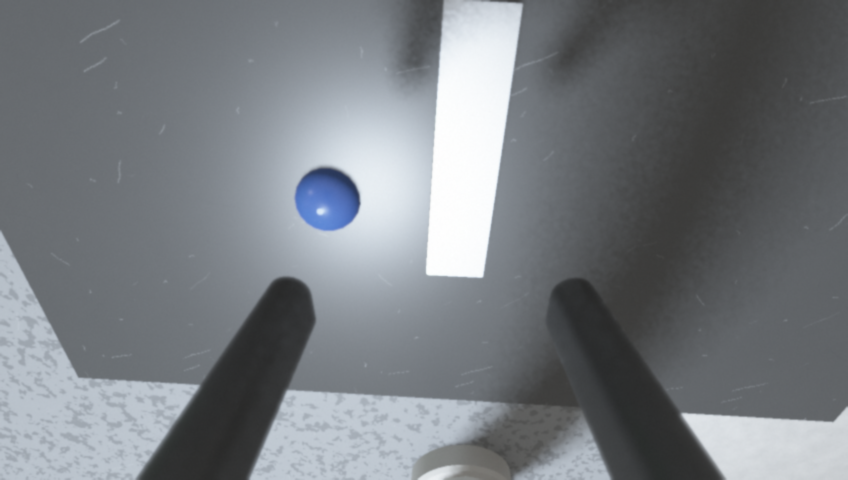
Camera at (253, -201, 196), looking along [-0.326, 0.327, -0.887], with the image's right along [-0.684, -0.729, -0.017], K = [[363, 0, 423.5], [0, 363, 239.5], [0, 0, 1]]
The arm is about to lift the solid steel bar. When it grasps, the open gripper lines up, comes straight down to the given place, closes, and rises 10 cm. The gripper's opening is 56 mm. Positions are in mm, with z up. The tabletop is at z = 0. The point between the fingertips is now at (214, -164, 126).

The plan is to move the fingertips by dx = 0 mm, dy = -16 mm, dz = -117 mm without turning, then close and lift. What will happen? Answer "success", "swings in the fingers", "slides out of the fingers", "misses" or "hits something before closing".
success

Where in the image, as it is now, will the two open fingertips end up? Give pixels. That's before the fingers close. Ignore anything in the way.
(399, 146) and (509, 146)

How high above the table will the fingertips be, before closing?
9 mm

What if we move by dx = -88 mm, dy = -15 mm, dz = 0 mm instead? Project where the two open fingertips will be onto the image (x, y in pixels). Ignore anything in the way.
(568, 448) and (752, 450)

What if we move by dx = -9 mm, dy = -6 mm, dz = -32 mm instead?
(376, 250) and (551, 251)

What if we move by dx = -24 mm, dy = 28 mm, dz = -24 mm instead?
(338, 345) and (499, 346)

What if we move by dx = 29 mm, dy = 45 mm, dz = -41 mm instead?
(203, 253) and (360, 253)

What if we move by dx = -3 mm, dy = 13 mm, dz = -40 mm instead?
(329, 259) and (488, 259)

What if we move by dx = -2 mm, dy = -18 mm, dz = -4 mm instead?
(372, 257) and (610, 258)

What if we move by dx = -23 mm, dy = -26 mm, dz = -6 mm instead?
(457, 286) and (680, 287)

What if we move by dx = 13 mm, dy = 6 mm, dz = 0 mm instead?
(255, 284) and (493, 285)
